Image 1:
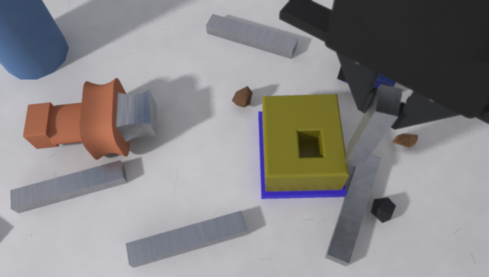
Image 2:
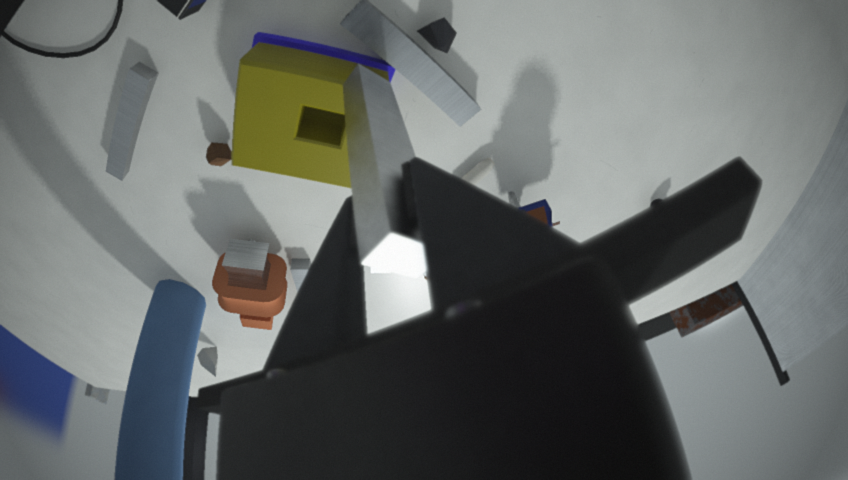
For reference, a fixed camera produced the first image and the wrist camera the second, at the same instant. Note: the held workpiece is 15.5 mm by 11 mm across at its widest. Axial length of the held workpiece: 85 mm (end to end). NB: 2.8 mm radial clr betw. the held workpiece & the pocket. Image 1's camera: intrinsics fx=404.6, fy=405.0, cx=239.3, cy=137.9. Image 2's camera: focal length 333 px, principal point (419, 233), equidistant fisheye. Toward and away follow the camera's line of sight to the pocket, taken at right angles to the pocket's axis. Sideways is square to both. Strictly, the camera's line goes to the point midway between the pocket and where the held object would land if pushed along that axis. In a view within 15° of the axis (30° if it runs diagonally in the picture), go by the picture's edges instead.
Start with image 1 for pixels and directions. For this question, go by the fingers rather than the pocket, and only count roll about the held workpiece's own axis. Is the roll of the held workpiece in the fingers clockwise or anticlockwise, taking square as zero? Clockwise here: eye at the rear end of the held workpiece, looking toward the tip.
anticlockwise

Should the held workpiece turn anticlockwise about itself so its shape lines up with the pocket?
yes

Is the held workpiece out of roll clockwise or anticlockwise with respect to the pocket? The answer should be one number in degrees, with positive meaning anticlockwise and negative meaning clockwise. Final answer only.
-17.7

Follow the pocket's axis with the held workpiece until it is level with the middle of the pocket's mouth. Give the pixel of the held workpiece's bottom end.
(352, 158)

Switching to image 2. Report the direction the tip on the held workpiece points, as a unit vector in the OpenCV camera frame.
[-0.21, -0.77, 0.61]

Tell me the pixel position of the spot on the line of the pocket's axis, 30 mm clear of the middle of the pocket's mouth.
(312, 166)

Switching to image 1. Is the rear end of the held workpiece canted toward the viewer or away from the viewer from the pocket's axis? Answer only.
toward

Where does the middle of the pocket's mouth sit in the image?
(310, 143)

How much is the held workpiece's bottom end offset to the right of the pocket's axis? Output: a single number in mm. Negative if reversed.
30.6

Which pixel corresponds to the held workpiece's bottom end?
(354, 155)

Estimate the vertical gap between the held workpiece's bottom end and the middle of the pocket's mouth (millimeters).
5.3

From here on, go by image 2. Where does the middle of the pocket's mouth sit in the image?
(321, 127)

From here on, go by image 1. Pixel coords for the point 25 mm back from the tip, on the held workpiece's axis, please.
(362, 142)

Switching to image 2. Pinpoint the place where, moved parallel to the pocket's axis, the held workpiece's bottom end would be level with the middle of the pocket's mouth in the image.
(366, 78)

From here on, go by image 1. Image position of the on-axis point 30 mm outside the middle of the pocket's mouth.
(316, 122)

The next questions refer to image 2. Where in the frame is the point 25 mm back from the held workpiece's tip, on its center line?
(372, 113)

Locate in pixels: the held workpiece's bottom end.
(366, 83)

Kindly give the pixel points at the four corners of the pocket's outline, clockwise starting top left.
(301, 106), (348, 116), (339, 147), (295, 137)

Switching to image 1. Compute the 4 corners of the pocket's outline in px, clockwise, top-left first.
(297, 130), (321, 129), (324, 156), (300, 157)
